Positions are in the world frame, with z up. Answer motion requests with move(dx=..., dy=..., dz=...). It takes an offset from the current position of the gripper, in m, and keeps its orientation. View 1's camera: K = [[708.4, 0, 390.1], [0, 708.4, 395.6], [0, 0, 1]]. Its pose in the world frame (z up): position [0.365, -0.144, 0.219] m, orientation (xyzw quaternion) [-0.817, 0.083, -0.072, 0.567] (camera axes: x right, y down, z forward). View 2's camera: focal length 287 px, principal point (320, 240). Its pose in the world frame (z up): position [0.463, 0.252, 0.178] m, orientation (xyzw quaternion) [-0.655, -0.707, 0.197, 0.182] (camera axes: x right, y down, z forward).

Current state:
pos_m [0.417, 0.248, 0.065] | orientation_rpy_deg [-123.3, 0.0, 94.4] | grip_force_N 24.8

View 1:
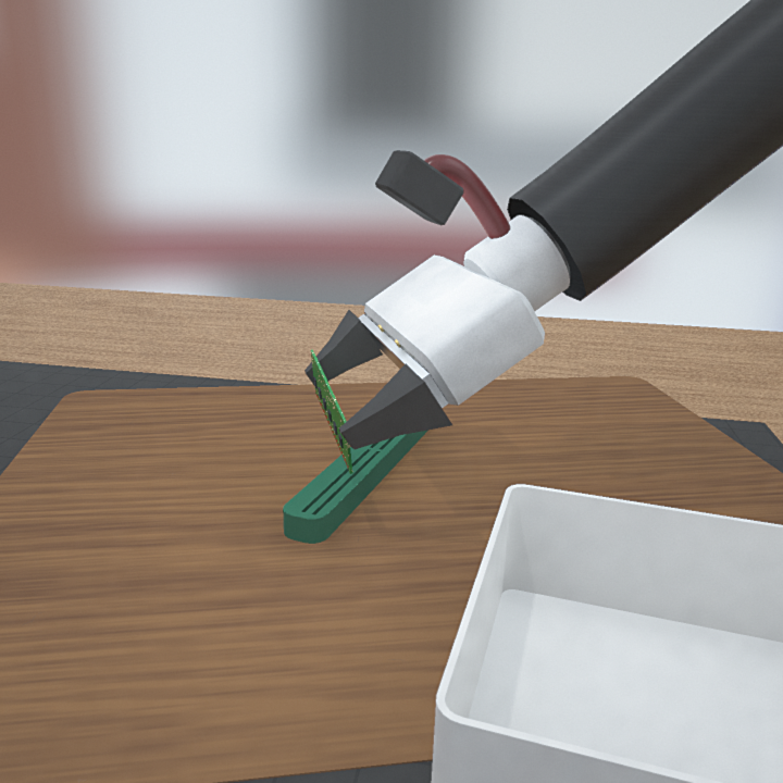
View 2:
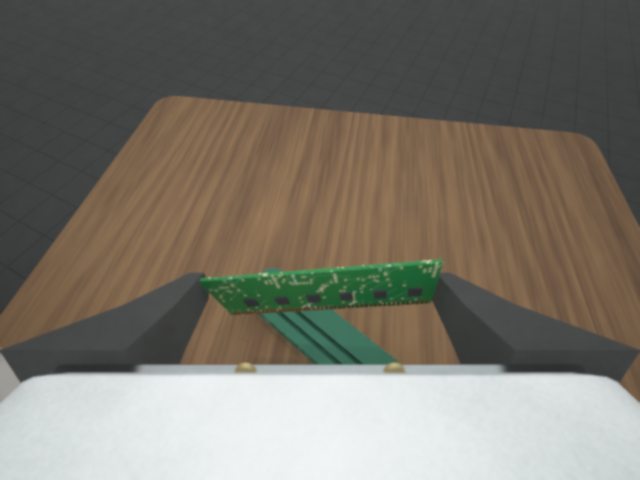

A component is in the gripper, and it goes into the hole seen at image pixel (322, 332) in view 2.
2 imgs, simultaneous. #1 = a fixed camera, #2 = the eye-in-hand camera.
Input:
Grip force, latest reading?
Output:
24.8 N
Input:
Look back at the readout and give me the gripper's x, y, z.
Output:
[0.417, 0.248, 0.065]
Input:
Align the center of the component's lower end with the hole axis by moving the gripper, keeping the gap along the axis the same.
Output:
move(dx=0.004, dy=-0.002, dz=0.000)
